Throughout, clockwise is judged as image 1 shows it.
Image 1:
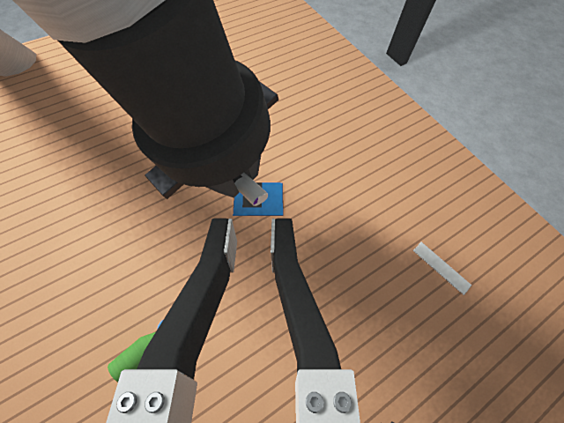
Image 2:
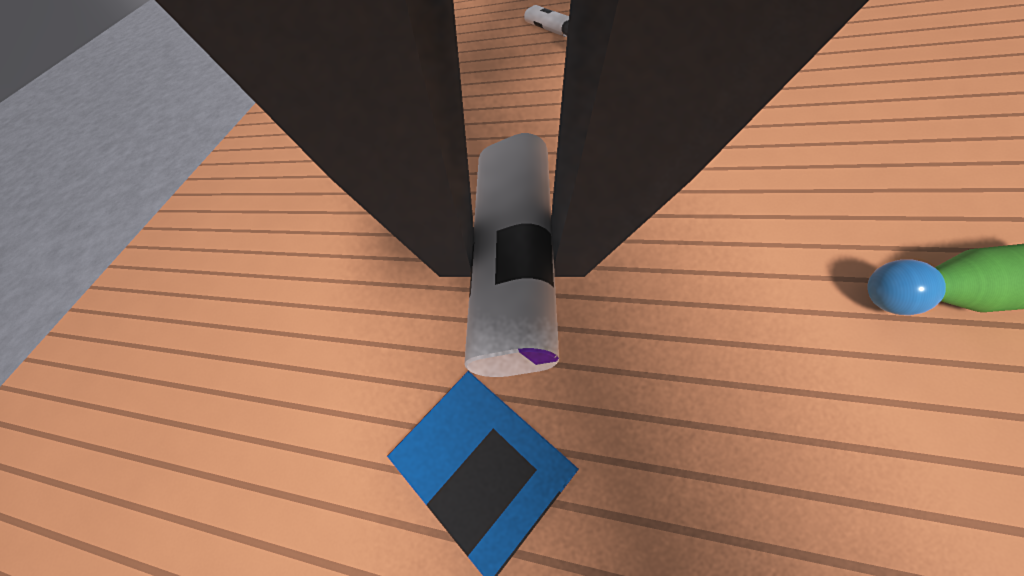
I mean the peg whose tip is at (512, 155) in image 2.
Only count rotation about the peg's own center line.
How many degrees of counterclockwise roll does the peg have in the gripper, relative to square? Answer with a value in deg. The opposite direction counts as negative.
-27.2

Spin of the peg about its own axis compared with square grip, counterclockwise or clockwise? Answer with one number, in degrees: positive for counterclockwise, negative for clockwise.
-27.2
